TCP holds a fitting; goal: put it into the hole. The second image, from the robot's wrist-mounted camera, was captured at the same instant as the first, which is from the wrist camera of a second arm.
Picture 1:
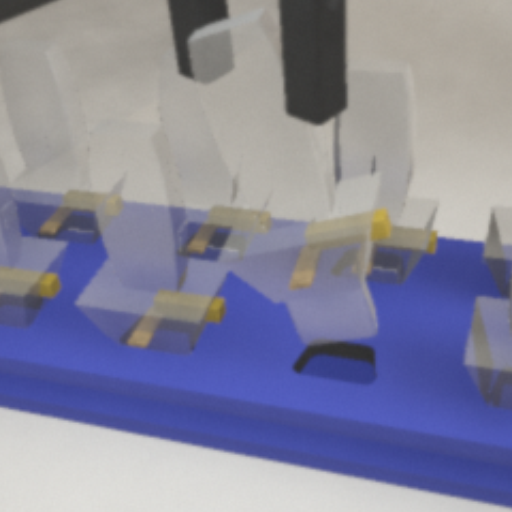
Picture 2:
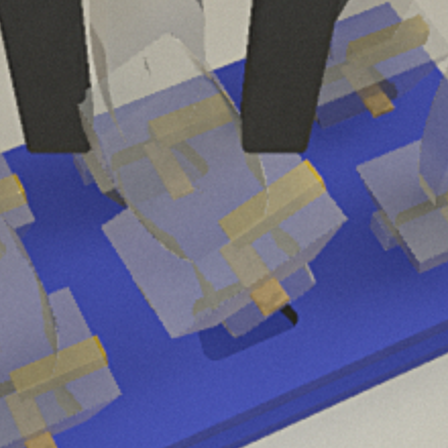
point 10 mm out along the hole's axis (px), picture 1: (337, 326)
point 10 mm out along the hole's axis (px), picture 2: (242, 288)

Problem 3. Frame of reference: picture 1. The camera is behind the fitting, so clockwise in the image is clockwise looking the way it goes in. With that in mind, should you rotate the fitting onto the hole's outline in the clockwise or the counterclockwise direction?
Rotate it in the clockwise direction.

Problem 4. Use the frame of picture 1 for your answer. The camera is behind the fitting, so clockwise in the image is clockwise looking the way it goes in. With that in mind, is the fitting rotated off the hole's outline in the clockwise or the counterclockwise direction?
It's rotated off in the counterclockwise direction.

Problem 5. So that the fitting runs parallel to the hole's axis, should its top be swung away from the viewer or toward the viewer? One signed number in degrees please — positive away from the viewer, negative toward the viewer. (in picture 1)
-4

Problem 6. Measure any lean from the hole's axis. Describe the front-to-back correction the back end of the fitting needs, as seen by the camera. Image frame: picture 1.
Leaning toward the camera
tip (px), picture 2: (259, 289)
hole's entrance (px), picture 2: (240, 315)

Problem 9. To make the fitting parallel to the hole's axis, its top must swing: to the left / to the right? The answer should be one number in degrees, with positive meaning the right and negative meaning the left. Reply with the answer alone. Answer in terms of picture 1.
17

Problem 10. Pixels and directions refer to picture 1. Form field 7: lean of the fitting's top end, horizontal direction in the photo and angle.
Left, 17°
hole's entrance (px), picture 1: (337, 360)
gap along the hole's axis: 12.8 mm
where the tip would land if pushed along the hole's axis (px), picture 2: (255, 323)
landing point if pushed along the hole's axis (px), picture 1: (342, 369)

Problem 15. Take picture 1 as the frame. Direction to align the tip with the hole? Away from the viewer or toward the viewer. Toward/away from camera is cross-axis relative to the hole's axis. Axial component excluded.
away

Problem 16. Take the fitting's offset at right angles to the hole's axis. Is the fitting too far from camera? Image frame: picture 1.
No
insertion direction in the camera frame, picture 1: [0.07, 0.75, 0.65]
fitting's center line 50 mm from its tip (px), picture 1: (261, 114)
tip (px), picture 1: (343, 325)
